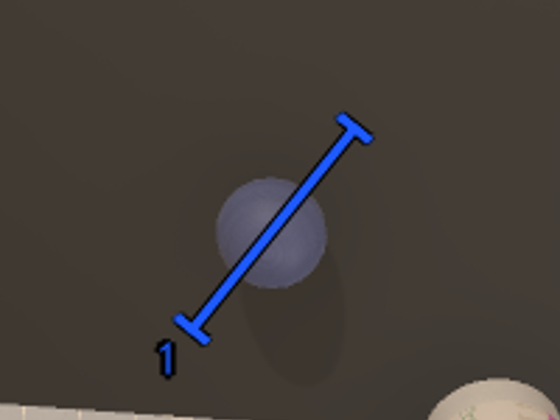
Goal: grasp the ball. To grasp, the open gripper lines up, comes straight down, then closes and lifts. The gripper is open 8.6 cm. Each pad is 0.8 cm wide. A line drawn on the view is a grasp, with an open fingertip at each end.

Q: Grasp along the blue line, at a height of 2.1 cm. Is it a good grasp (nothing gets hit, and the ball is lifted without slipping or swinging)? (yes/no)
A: yes
